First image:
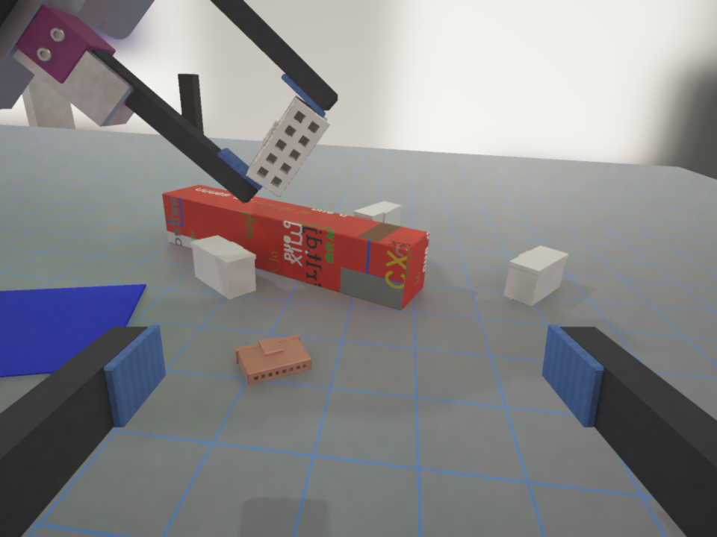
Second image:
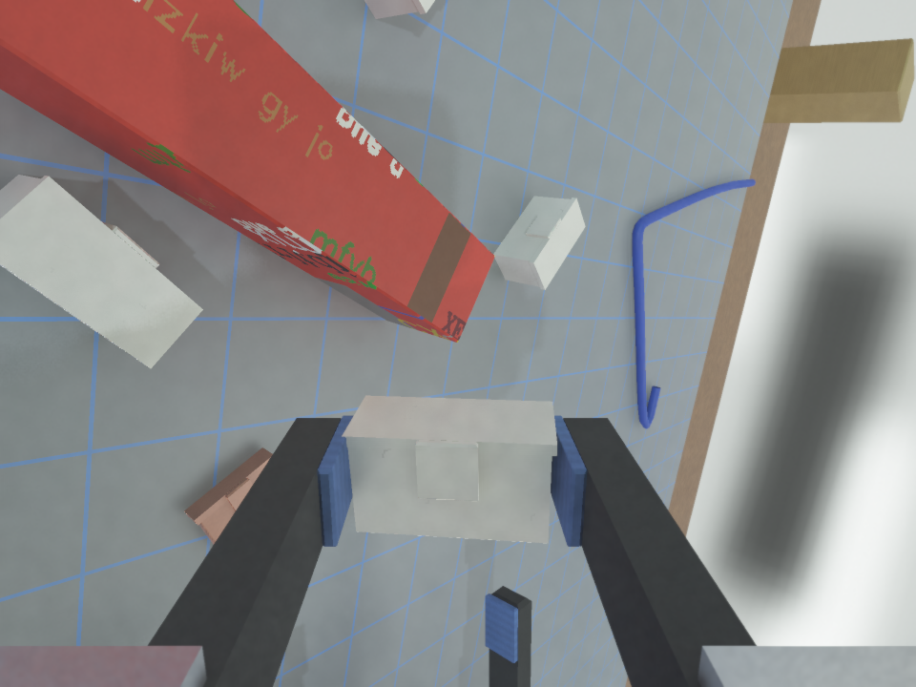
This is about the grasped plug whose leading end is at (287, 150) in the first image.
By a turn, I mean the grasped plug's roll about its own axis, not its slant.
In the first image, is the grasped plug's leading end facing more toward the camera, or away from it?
Toward
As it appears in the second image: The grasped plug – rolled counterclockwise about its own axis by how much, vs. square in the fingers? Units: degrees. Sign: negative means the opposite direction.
-7
